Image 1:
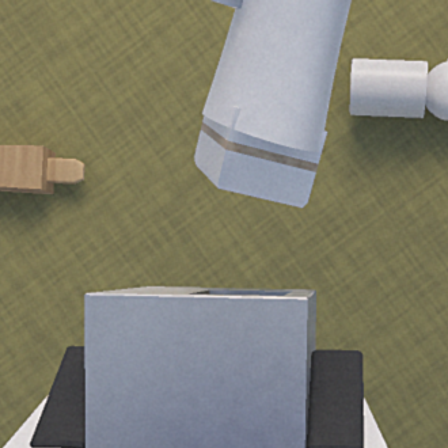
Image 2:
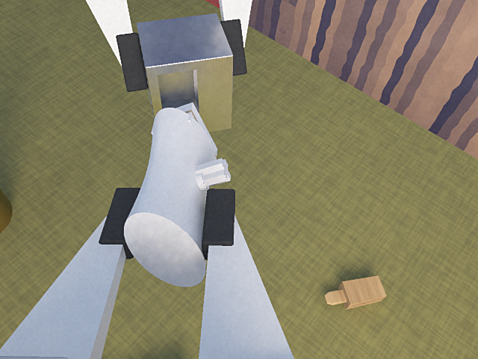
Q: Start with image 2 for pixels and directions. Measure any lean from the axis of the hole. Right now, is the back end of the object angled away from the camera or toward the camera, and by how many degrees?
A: Toward the camera, 13 degrees
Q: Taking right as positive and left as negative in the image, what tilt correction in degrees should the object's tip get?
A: -14°
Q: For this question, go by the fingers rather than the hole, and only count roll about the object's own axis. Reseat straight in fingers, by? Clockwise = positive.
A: +22°
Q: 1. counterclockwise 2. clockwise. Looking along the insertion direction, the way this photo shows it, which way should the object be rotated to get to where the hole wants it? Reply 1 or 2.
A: 2
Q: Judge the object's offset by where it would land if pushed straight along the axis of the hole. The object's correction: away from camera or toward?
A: Toward the camera.
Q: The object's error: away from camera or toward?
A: Away from the camera.
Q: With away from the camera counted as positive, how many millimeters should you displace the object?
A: -2.0 mm
